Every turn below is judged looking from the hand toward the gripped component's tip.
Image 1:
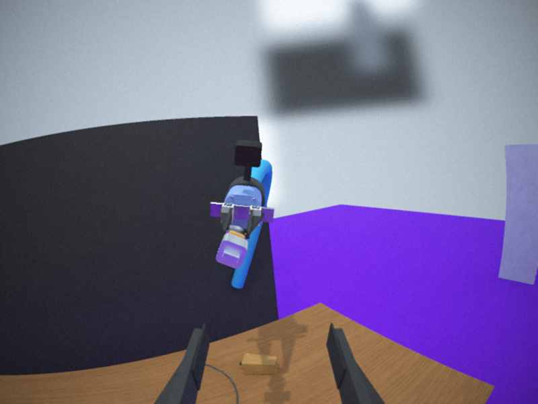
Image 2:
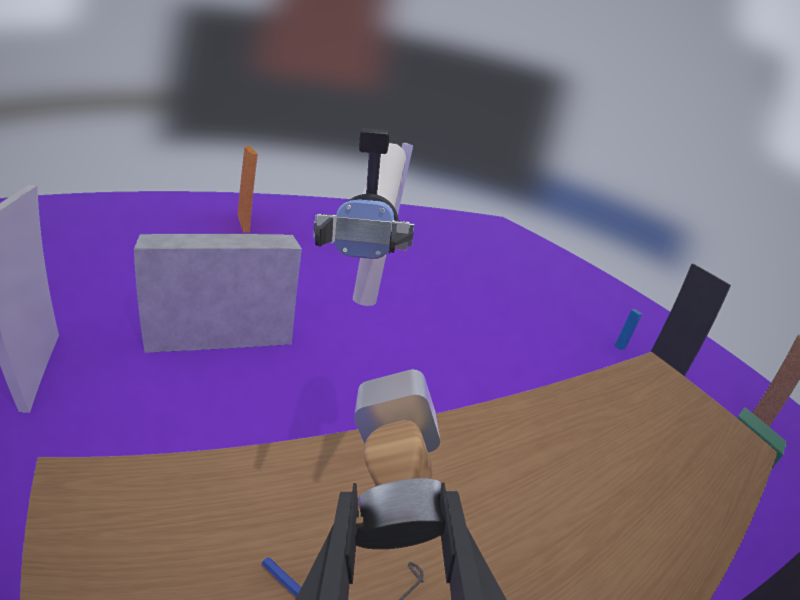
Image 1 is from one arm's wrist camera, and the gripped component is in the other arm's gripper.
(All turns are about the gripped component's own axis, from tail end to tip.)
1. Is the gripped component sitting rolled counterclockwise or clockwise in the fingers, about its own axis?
counterclockwise
